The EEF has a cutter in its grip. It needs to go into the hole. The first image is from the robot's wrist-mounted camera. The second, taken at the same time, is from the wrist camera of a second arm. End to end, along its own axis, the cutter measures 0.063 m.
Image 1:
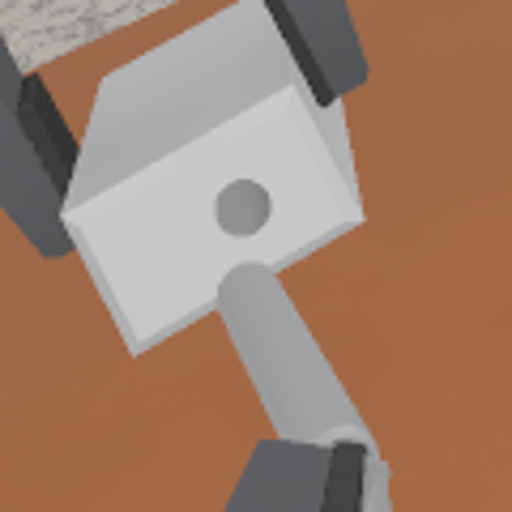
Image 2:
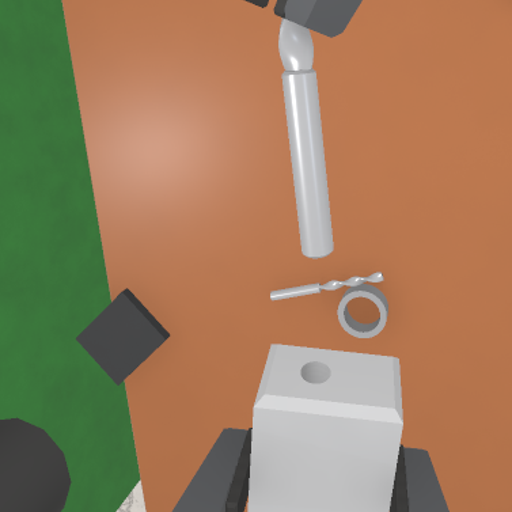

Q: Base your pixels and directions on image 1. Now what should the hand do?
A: Tilt the cutter's rear end 11.9 deg left, pivoting on its leading end. Move the cutter 0.0023 m away from the camera. Then push it straight in.
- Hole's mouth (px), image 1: (242, 208)
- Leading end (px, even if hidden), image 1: (246, 292)
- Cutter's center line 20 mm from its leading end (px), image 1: (309, 408)
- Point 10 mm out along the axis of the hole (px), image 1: (242, 250)
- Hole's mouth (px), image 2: (315, 372)
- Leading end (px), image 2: (318, 252)
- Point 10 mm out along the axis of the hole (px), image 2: (320, 323)
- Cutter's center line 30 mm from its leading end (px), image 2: (297, 58)
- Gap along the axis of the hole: 0.0242 m
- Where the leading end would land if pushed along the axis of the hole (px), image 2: (306, 379)
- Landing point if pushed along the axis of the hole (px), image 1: (246, 182)
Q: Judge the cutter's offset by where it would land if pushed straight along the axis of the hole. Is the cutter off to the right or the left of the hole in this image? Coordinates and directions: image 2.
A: The left
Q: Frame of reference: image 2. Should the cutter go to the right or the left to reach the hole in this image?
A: The right
